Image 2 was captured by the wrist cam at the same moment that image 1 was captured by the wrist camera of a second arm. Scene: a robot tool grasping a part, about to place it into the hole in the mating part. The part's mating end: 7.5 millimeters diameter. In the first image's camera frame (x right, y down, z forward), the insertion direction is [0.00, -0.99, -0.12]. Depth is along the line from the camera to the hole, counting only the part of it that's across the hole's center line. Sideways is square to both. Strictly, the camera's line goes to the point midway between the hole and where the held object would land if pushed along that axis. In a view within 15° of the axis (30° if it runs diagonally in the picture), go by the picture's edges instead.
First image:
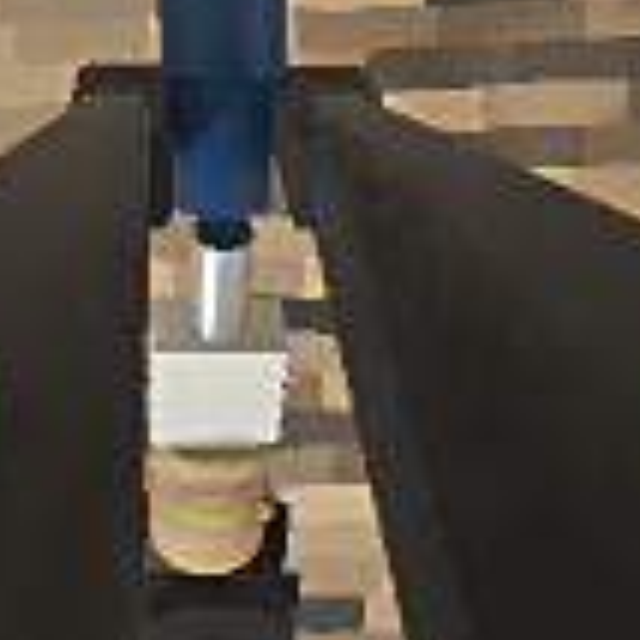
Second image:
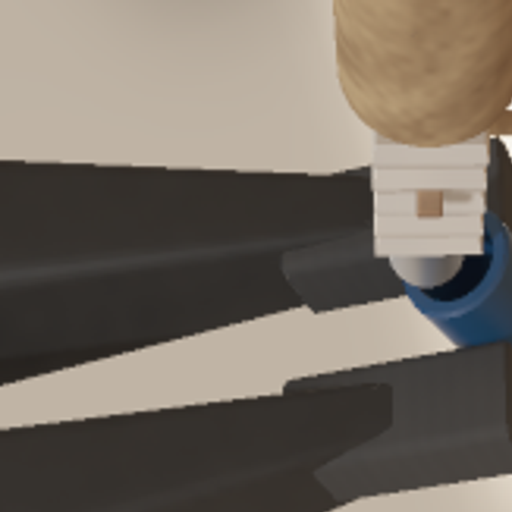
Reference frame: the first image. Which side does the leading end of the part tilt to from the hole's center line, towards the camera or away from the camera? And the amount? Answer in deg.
27° towards
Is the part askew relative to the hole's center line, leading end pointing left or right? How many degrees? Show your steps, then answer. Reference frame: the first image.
Leading end at [223, 230]
50 mm back along its center line: [206, 512]
If it were straight, that would be at [223, 638]
The difference has a component of 17.4 px left
At about 7.77 px/mm, that's 17.4 / 7.77 = 2.2 mm
Its rear end leans asin(2.2 / 50) = 3° that way, so its leading end points right
Final answer: 3° right
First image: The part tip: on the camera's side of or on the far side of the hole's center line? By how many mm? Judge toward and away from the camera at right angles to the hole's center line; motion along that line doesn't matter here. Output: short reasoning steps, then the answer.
The first image: leading end at [223, 230], hole at [221, 208]
The second image: leading end at [426, 253], hole at [453, 259]
Let g be the gap along the axis, d the offset away from the first image's camera, and s the offset to the right in the first image
s ≈ 0.2 mm
In the first image it looks 2.6 mm out along the axis: 0.98 g - 0.2 d = 2.6
In the second image it looks -1.5 mm across the axis (right is positive): 0.83 d + 0.55 s = -1.5
Solving: g = 2.3 mm, d = -1.9 mm
Final answer: 1.9 mm to the camera's side
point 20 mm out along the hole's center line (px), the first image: [221, 374]
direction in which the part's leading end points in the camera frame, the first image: [0.02, -0.83, -0.56]
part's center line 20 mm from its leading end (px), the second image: [428, 137]
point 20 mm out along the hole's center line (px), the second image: [358, 158]
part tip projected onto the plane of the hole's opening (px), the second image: [436, 263]
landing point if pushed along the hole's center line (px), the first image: [223, 212]
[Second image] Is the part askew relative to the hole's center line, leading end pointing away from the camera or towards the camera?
away
